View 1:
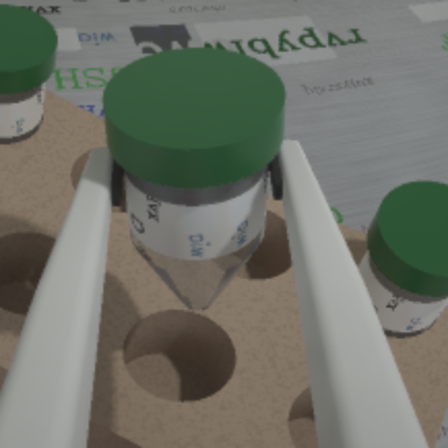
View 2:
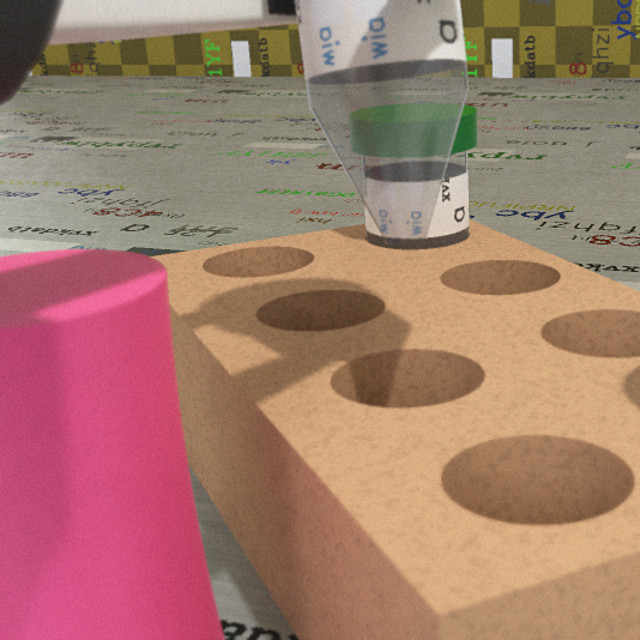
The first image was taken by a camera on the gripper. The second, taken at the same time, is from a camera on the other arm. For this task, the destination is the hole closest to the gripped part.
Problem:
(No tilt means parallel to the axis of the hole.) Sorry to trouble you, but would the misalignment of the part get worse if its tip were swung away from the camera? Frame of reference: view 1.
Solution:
No
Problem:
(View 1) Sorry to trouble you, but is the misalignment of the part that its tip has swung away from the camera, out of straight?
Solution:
No
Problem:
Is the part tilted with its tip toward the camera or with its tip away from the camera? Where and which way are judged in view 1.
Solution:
It's tilted 4° with its tip toward the camera.
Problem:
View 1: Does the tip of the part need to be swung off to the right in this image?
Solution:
No.
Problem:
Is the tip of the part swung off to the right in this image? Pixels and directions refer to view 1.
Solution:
Yes.
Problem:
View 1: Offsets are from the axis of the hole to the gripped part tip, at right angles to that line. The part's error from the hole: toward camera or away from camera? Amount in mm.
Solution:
Away from camera, 1.4 mm.
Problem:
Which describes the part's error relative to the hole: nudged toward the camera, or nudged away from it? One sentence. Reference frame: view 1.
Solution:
It's nudged away from the camera.
